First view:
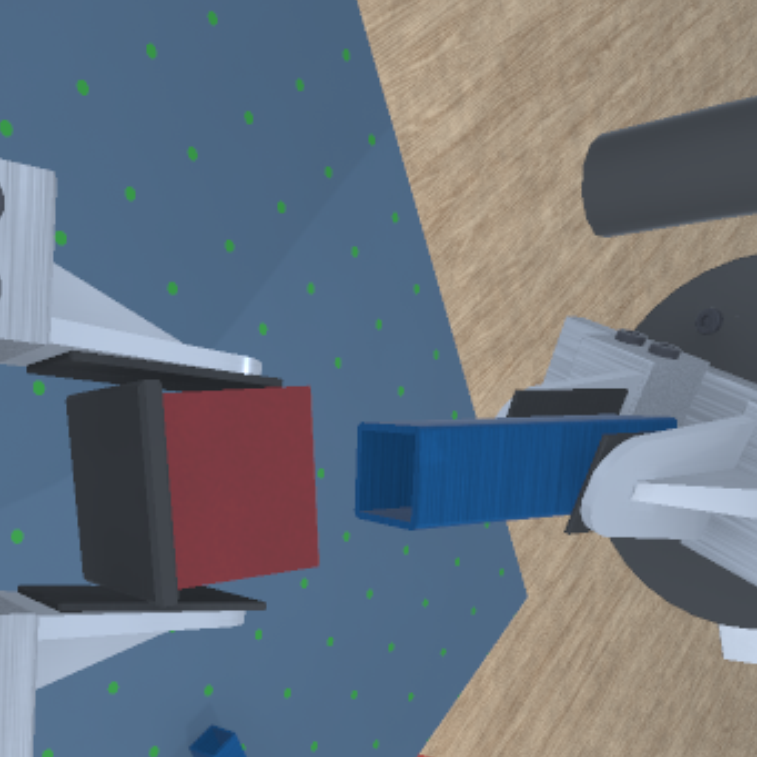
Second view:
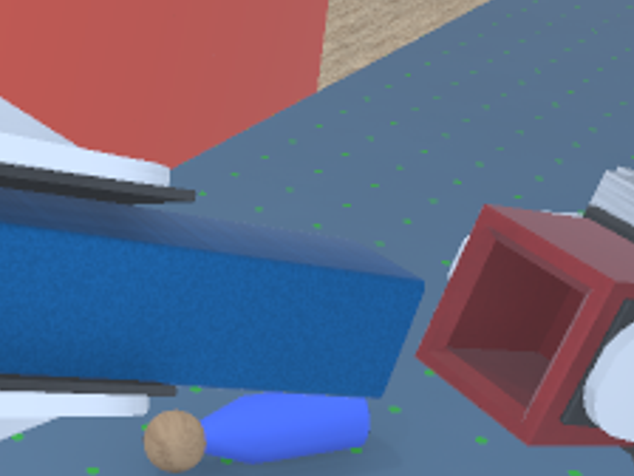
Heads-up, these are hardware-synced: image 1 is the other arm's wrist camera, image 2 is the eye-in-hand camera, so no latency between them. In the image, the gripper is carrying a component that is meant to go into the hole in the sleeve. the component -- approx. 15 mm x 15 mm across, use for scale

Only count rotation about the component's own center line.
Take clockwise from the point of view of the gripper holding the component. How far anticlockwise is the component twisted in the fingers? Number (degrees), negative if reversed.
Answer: -19
